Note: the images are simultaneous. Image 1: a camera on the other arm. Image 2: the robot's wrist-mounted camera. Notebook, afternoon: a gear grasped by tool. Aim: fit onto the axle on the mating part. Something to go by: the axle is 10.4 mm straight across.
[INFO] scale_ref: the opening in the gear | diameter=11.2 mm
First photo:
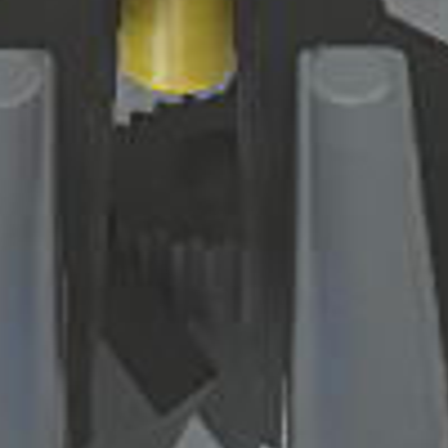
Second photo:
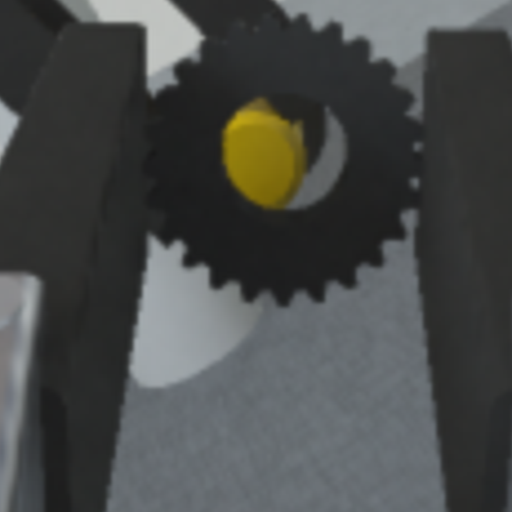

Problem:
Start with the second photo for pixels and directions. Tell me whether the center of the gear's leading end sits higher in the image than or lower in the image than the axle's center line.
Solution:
higher

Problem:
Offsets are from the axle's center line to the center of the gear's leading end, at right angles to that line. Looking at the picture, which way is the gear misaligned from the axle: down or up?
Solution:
Up

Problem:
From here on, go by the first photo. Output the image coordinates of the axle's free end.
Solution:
(178, 69)

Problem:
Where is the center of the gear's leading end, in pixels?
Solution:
(222, 163)

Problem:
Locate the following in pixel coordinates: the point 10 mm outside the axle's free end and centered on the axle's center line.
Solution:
(179, 166)

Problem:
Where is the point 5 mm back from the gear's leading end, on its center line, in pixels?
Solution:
(221, 209)

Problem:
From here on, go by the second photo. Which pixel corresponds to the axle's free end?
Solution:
(252, 166)

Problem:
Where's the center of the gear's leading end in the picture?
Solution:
(284, 147)

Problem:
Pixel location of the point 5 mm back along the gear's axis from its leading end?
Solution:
(284, 154)

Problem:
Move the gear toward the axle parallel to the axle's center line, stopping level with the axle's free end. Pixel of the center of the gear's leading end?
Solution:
(284, 139)

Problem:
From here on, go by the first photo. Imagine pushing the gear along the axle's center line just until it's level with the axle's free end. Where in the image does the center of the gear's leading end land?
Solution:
(221, 66)
